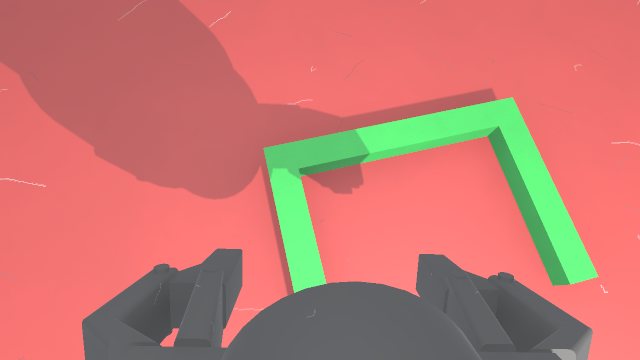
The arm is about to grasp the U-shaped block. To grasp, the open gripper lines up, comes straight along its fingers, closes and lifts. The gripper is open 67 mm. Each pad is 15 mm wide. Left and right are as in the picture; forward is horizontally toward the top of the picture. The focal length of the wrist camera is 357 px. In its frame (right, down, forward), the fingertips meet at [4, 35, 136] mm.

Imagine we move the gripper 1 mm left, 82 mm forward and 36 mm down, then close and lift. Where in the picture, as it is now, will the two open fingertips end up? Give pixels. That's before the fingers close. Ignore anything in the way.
[262, 121] and [383, 126]

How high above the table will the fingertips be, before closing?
24 mm

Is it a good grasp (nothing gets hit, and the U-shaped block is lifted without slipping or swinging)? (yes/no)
no

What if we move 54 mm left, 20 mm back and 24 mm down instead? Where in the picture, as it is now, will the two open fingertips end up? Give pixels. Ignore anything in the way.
[116, 322] and [277, 325]

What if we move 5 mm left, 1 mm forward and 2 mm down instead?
[230, 267] and [403, 271]
